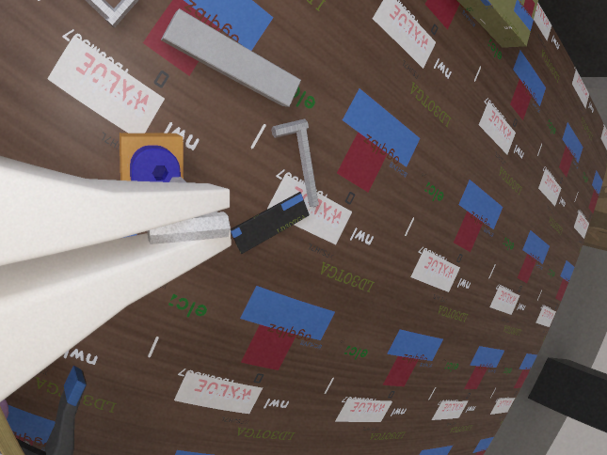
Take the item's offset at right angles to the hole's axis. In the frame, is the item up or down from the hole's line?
It's up from the line in the frame.
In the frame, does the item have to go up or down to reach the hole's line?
It has to go down in the frame.
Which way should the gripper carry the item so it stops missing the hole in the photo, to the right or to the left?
It should carry it to the left.
